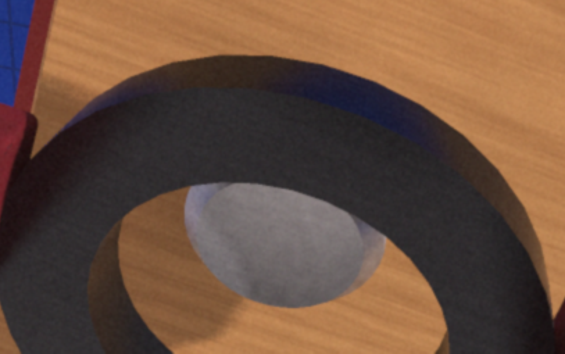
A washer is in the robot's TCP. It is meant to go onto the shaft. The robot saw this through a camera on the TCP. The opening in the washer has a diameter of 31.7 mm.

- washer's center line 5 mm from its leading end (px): (264, 333)
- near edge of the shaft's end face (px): (298, 182)
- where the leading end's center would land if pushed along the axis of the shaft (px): (292, 246)
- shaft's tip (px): (279, 245)
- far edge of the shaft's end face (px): (261, 303)
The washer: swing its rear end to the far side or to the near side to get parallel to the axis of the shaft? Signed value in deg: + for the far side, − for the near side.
1
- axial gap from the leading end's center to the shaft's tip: 4.4 mm
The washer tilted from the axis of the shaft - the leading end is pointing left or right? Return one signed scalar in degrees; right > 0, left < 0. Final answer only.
2
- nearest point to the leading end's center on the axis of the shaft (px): (267, 283)
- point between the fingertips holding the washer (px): (283, 276)
